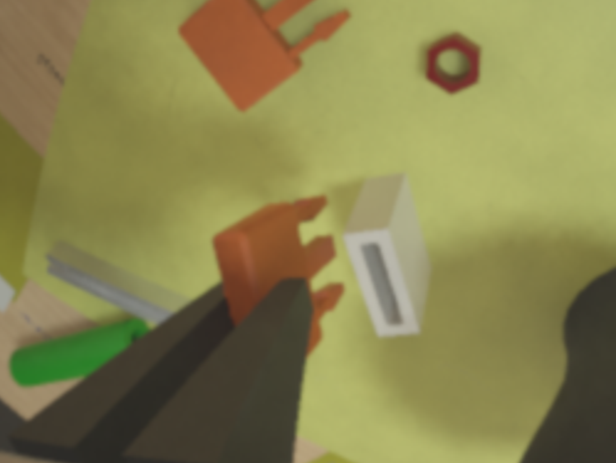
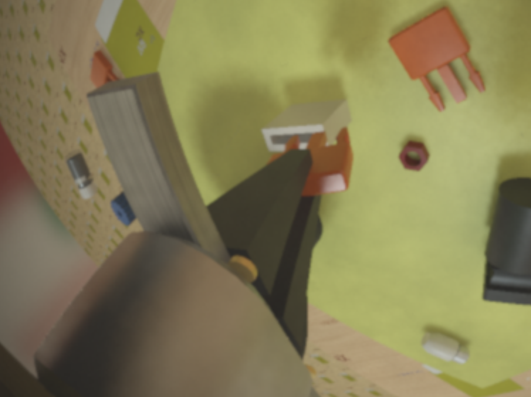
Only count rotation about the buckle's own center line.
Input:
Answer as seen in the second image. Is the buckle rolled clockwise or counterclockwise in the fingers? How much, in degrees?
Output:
counterclockwise, 3 deg
